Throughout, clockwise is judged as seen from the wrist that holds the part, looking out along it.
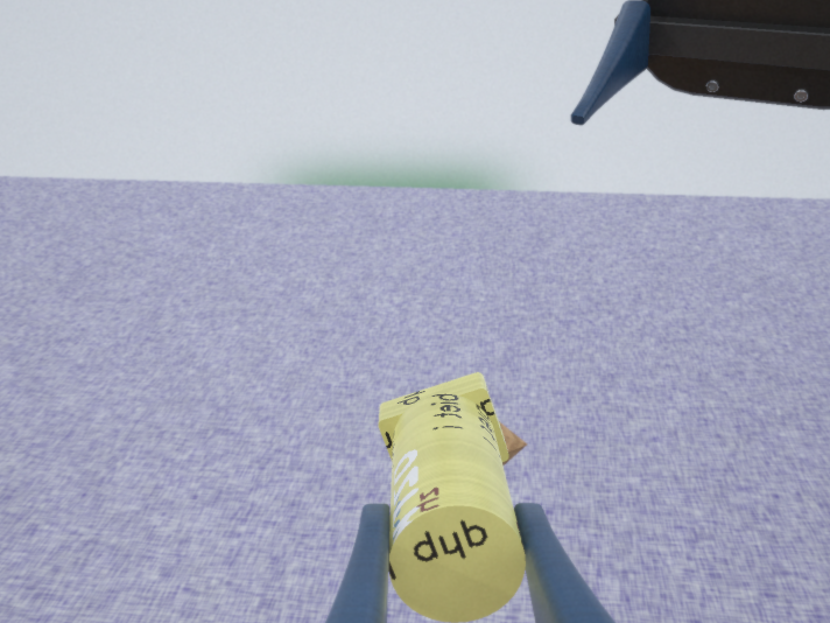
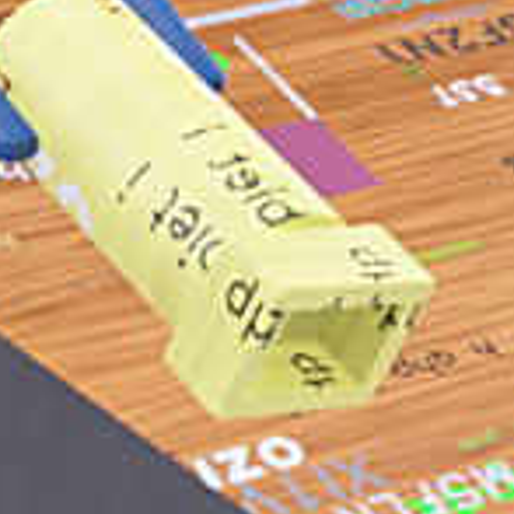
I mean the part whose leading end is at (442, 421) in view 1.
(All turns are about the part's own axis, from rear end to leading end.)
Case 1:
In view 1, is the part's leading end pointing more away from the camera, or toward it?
away
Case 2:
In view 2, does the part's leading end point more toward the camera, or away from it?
toward
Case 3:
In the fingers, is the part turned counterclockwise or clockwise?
counterclockwise
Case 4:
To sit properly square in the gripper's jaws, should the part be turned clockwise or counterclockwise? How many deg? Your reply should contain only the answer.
clockwise, 19°
